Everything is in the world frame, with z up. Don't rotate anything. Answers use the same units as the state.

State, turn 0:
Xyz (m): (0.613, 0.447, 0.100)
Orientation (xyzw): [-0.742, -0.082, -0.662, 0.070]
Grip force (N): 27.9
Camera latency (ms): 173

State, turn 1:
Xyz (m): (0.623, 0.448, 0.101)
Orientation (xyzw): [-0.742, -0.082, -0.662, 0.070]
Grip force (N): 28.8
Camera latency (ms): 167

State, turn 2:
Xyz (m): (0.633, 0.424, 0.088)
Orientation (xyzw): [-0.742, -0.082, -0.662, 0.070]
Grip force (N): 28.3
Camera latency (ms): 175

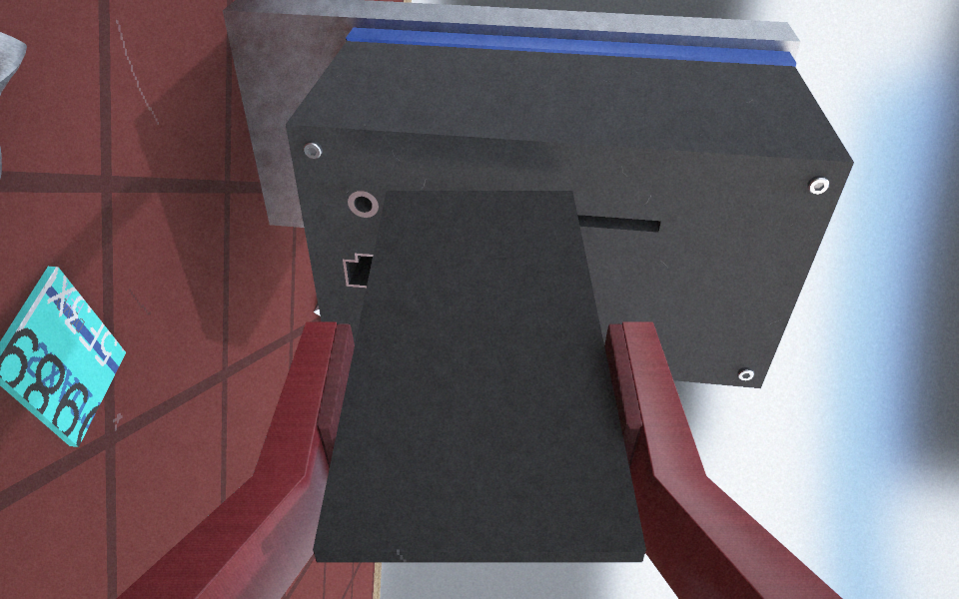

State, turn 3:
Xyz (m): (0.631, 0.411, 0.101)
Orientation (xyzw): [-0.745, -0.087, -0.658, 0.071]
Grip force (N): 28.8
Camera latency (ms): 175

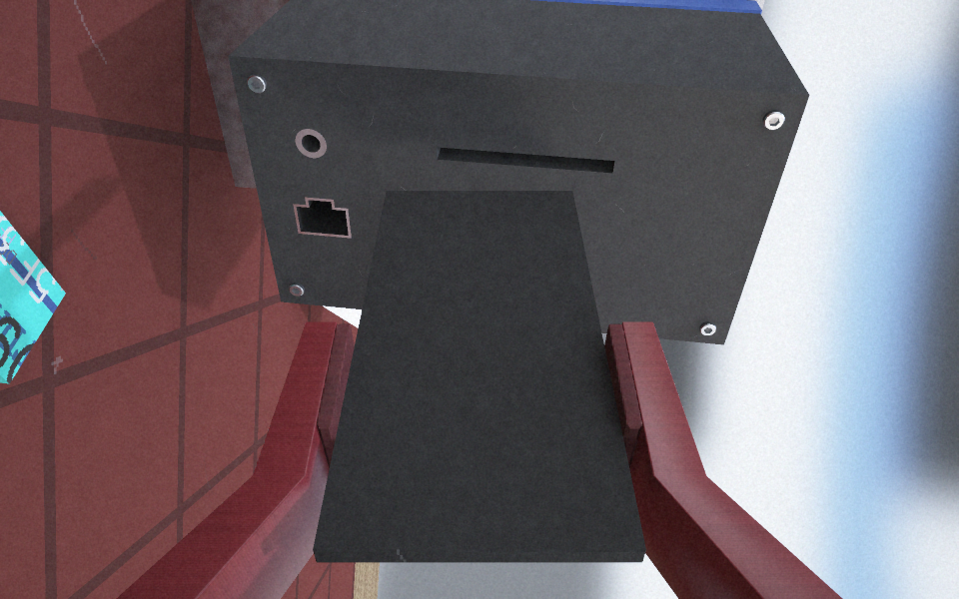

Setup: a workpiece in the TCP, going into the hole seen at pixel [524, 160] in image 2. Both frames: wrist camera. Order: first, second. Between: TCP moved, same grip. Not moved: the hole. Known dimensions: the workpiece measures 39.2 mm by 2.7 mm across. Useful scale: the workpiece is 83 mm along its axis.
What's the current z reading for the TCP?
0.101
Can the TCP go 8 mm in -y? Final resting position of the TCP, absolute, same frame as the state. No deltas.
(0.631, 0.403, 0.101)
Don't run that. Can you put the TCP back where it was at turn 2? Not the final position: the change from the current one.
(0.002, 0.013, -0.013)
